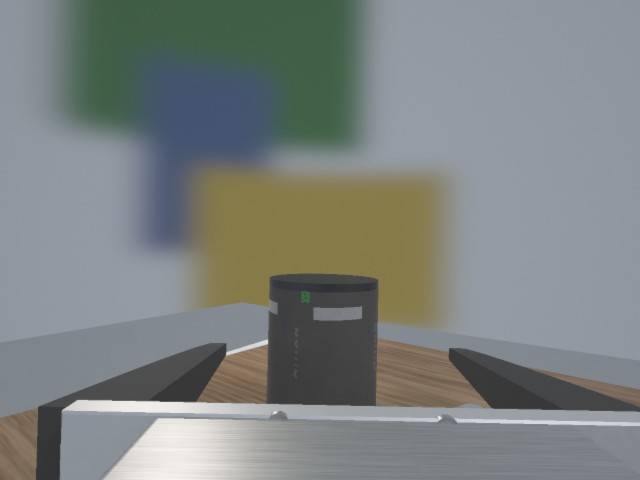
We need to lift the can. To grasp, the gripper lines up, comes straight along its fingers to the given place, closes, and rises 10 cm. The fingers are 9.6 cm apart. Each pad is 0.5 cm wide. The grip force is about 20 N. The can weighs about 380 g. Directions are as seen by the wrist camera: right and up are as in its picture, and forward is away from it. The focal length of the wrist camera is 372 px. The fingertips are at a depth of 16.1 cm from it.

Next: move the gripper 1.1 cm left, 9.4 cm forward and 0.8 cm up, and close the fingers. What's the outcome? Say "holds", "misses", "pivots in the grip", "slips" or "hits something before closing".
holds

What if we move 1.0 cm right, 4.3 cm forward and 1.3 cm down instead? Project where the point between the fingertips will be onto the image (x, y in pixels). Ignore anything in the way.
(352, 350)

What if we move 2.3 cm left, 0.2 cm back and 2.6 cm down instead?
(283, 414)

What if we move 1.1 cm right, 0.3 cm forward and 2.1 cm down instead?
(363, 396)

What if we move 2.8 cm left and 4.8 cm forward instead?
(283, 325)

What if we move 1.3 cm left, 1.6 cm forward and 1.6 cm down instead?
(309, 373)

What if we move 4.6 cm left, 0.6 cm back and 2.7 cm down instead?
(227, 419)

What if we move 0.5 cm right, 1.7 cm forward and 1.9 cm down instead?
(345, 379)

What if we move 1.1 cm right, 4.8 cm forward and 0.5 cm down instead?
(352, 333)
